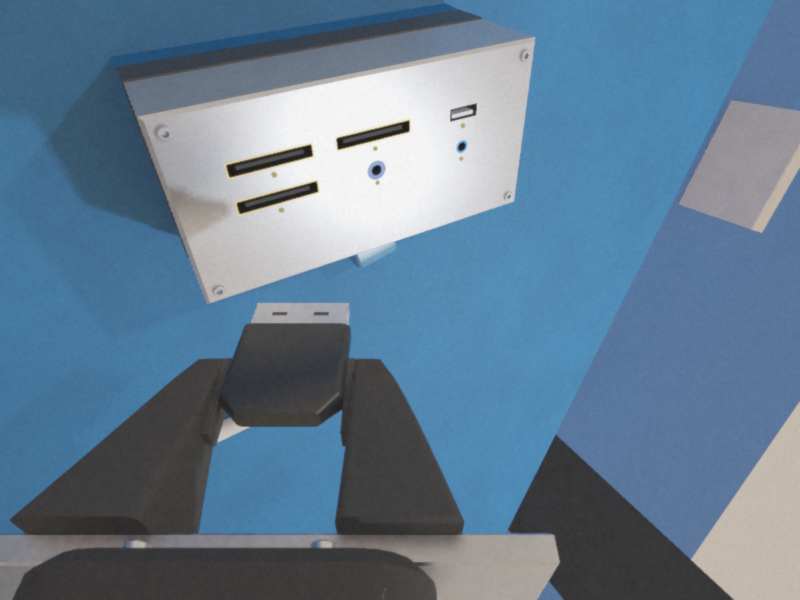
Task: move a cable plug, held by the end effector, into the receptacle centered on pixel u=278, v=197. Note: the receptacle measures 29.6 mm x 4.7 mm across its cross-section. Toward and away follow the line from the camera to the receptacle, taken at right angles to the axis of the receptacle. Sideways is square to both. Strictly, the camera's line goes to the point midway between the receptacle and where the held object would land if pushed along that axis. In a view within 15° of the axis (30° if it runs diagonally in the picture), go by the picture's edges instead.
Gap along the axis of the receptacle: 37.5 mm
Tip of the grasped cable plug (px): (304, 308)
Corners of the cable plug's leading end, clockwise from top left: (257, 302), (349, 302), (349, 313), (259, 313)
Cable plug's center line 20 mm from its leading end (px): (293, 350)
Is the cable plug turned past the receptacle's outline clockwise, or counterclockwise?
clockwise
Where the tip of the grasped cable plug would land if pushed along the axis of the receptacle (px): (268, 250)
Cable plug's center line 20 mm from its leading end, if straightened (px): (327, 346)
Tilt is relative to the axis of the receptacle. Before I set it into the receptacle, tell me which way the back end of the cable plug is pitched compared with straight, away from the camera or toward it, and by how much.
Toward the camera by 13°
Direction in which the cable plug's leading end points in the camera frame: [0.00, -0.61, 0.79]
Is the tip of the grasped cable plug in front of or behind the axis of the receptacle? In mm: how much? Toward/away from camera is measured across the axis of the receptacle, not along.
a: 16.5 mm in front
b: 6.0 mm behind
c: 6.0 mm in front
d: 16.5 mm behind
d
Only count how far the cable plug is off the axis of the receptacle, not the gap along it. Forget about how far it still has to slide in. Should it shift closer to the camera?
Yes
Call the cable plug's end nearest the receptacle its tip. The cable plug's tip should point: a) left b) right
a
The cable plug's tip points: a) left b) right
b
